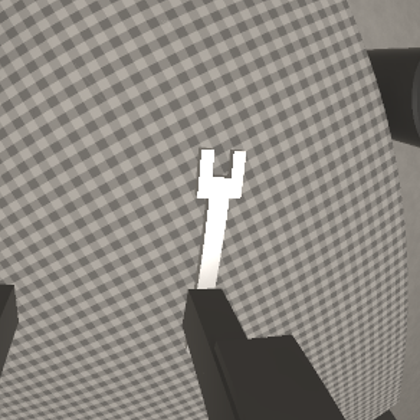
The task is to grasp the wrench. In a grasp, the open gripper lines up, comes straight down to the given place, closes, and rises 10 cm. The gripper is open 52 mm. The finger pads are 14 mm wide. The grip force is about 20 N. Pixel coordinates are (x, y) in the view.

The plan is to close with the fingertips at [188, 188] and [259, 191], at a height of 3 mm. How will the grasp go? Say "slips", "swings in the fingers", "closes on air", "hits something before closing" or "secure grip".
secure grip
